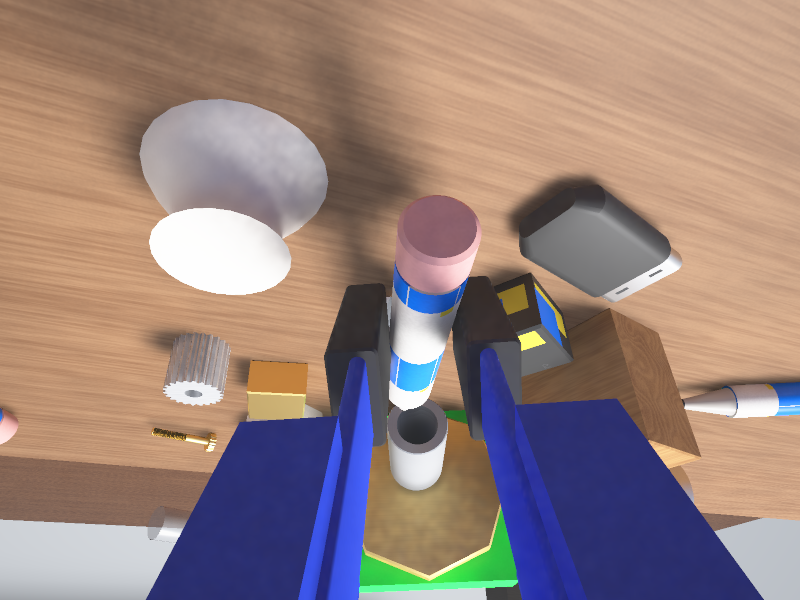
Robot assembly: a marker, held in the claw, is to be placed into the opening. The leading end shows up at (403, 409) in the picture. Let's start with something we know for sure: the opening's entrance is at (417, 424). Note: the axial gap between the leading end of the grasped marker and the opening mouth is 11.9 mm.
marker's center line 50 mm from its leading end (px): (412, 363)
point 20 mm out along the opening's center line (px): (417, 403)
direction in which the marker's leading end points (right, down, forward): [-0.05, 0.44, 0.90]
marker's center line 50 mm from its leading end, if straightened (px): (401, 341)
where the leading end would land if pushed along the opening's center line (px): (403, 421)
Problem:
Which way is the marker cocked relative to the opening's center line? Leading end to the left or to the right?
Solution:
left
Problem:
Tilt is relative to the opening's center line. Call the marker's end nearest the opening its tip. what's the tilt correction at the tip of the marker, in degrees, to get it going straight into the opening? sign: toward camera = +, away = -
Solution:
+8.2°
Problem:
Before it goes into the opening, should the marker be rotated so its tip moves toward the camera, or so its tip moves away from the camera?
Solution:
It should be rotated so its tip moves toward the camera.
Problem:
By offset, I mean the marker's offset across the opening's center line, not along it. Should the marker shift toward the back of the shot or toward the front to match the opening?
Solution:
Toward the front
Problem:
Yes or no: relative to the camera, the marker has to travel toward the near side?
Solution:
Yes
